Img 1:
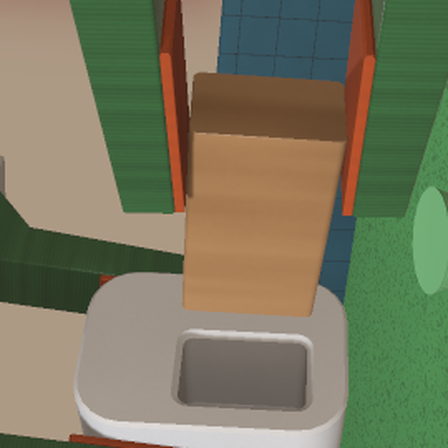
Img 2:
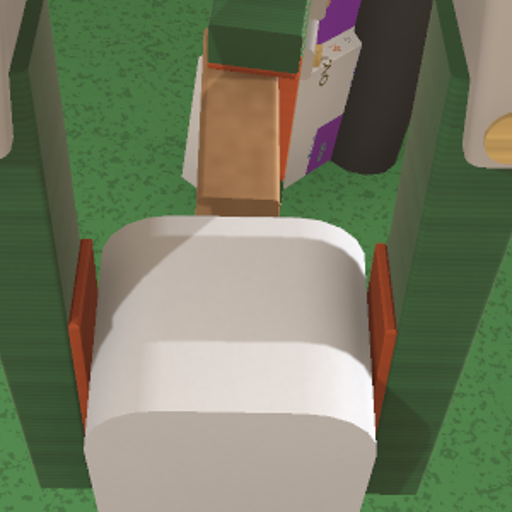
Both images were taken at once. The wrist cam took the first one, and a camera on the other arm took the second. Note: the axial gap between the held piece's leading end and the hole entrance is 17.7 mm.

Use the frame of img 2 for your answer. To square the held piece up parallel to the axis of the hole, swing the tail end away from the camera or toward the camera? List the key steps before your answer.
Tip at (234, 248)
30 mm back along its center line: (237, 105)
If it were straight, that would be at (237, 96)
The difference has a component of 9.1 px away from the camera
At about 4.99 px/mm, that's 9.1 / 4.99 = 1.8 mm
Its tail end leans asin(1.8 / 30) = 3° that way, so its tip points toward the camera
Final answer: Toward

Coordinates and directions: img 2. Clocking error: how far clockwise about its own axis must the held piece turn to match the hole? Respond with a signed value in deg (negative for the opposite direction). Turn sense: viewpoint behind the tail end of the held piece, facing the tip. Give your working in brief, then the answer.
Across its tip, its midline runs from (194, 246) to (274, 249)
Matched to the hole, that would run from (194, 247) to (275, 249)
So it's rolled about 2° counterclockwise
Final answer: 2

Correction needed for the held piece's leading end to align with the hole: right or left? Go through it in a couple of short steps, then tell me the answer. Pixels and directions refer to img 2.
Tip at (234, 248), hole at (261, 352)
Gap along the axis ≈ 17.7 mm
Pushed straight in, it lands at (233, 353)
Its miss has a component of 27.6 px left
Scale that way ≈ 7.53 px/mm
Offset = 27.6 / 7.53 = 3.7 mm
Final answer: Right
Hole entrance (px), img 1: (243, 369)
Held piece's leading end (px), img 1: (247, 283)
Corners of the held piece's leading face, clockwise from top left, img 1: (186, 250), (310, 258), (312, 318), (181, 310)
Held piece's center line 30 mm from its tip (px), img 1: (264, 140)
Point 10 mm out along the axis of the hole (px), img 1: (244, 333)
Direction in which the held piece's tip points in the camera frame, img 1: [-0.07, 0.67, 0.74]
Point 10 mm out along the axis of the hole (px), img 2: (261, 291)
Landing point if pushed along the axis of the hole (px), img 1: (246, 350)
